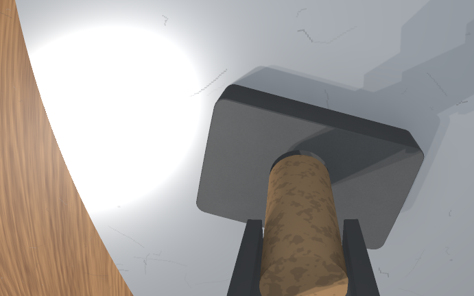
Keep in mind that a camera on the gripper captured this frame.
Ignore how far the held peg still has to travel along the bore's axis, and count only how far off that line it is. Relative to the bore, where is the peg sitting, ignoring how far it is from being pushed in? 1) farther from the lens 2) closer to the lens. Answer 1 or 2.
2
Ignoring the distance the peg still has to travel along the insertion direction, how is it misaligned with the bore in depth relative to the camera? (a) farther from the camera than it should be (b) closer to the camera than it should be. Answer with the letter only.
b
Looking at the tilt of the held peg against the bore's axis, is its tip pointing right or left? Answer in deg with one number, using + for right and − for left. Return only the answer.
-2
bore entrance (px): (299, 176)
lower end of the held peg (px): (299, 181)
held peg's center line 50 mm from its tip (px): (302, 254)
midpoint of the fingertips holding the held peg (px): (302, 245)
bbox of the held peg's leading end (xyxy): [269, 154, 329, 206]
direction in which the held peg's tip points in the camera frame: [-0.04, -0.32, 0.95]
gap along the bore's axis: 9.5 mm
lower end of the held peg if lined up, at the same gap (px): (299, 186)
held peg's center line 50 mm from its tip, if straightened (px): (298, 253)
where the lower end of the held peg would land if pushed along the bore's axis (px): (299, 171)
